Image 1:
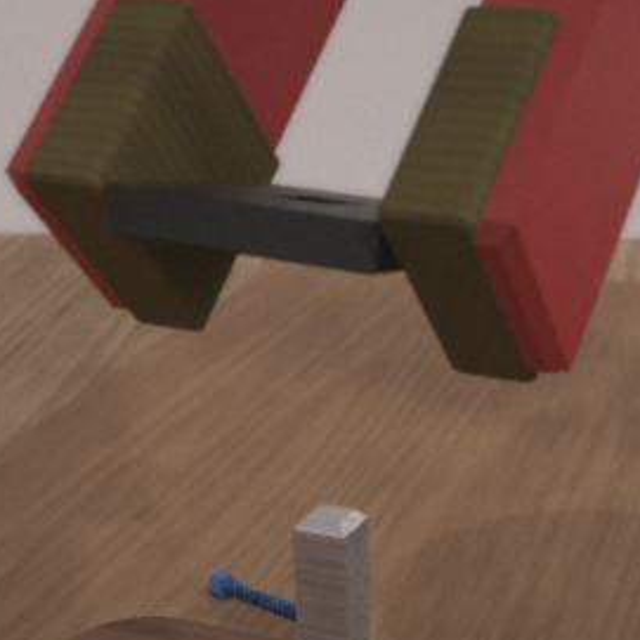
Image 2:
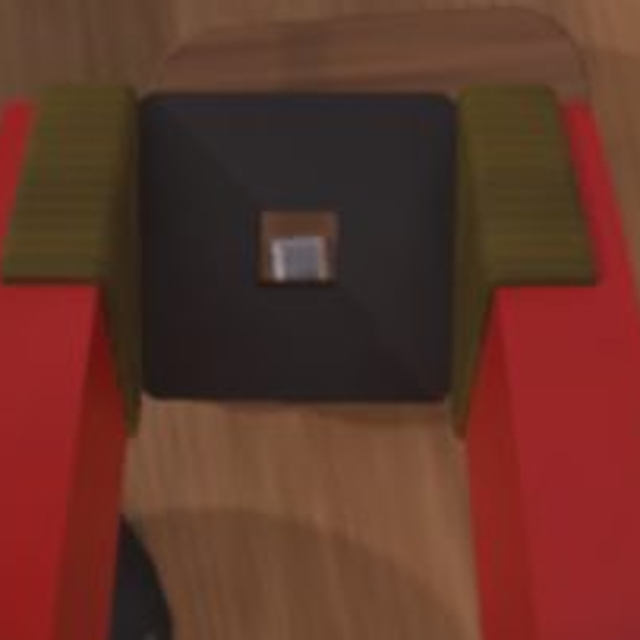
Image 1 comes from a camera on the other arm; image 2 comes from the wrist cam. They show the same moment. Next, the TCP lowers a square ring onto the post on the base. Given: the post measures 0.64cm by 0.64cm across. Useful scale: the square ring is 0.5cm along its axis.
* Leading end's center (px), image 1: [312, 247]
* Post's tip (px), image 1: [330, 513]
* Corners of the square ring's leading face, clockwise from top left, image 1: [100, 232], [266, 225], [505, 260], [371, 276]
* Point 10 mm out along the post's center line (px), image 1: [327, 430]
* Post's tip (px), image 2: [299, 264]
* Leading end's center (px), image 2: [297, 243]
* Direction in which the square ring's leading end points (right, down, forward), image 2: [0.05, -0.12, 0.99]
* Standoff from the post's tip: 30.5 mm
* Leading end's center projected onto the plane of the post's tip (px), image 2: [297, 243]
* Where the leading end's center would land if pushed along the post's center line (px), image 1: [321, 522]

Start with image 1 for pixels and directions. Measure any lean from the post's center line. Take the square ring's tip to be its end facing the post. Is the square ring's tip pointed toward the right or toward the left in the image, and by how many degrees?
Toward the left, 6°

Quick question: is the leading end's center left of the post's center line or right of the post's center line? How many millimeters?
Left, 1.1 mm

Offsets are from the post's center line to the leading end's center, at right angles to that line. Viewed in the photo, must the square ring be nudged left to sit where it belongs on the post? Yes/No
No

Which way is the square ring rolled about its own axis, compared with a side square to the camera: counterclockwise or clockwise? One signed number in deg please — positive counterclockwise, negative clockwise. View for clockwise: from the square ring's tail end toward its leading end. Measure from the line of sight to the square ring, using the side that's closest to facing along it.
-30

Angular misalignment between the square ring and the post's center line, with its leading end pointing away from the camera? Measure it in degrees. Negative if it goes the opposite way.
-8

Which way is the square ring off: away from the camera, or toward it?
toward

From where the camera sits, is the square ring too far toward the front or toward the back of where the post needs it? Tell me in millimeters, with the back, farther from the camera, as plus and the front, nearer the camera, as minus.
-2.3 mm

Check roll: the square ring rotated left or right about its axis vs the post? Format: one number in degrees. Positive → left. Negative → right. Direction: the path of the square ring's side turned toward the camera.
5

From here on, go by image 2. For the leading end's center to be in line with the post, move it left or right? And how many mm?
Right, 0.3 mm
